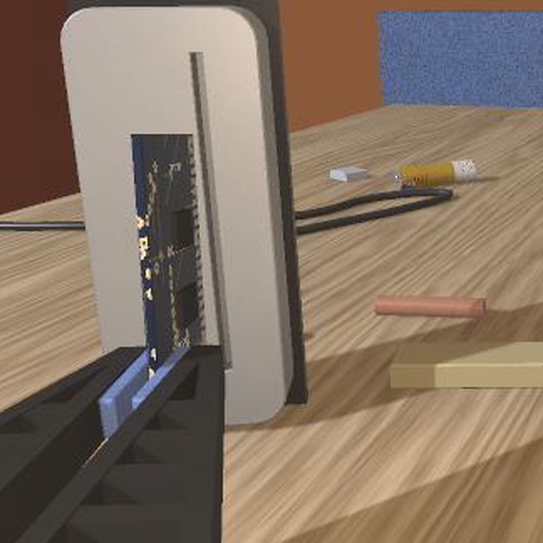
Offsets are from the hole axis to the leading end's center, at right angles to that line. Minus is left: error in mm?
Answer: 7.4 mm
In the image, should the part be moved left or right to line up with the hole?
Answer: Left
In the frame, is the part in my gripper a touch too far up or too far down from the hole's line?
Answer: down
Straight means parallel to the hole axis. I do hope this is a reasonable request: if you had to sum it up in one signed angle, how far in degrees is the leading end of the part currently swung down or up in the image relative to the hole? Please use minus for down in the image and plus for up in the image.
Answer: -8.4°
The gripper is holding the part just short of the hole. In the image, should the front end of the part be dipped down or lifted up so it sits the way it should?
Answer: up
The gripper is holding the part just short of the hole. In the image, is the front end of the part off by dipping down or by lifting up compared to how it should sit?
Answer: down
